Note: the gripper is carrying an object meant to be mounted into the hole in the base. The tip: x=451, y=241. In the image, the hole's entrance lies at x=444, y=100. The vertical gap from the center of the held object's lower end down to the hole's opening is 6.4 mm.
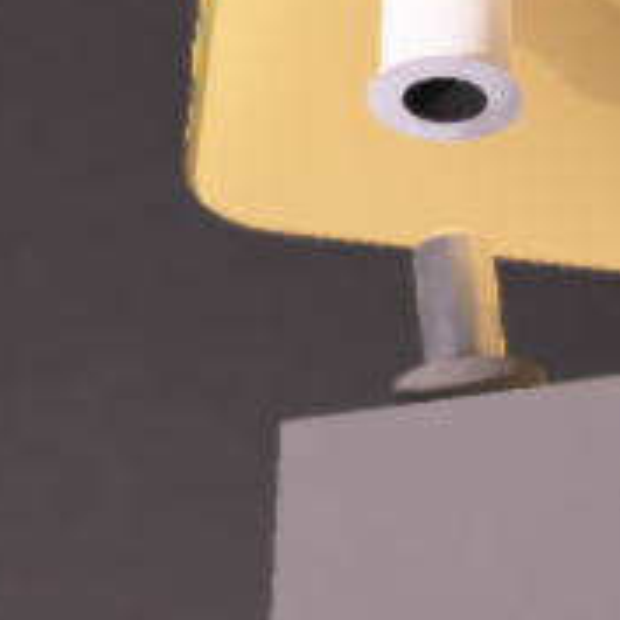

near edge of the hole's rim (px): x=445, y=75
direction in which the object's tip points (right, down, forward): [-0.11, -0.94, 0.33]

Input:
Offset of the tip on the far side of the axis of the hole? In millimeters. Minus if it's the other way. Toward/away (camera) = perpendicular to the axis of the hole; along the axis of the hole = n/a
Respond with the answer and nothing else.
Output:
7.7

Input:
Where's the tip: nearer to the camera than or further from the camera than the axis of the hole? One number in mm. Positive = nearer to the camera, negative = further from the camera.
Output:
-7.7

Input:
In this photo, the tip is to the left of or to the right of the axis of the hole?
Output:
right
